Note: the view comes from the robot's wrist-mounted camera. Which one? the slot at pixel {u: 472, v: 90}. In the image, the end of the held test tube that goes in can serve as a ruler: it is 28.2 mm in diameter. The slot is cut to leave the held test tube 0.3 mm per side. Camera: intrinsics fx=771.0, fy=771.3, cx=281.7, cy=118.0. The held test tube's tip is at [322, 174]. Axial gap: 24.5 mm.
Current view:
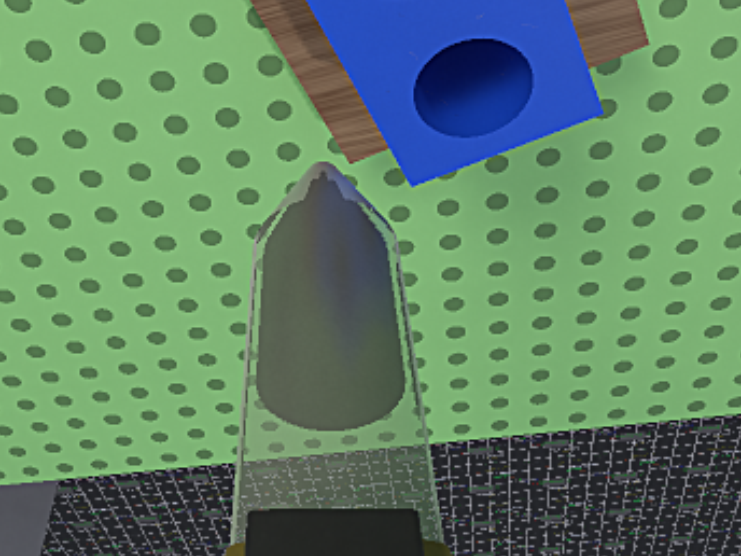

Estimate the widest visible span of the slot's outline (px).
122 px
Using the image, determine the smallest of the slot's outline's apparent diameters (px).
96 px
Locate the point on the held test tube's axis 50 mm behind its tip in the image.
[329, 356]
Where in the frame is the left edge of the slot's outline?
[414, 102]
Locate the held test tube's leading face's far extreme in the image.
[326, 186]
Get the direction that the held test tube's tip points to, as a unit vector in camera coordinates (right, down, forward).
[0.02, -0.55, 0.84]
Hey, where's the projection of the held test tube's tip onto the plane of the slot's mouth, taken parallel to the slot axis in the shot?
[318, 110]
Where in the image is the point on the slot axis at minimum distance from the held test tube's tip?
[495, 152]
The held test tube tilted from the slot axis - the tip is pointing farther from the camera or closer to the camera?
farther
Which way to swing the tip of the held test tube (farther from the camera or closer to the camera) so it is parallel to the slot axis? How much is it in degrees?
closer, 3°
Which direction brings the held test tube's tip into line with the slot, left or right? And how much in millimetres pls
right, 37.6 mm
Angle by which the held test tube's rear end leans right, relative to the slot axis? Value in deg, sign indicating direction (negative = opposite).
-1
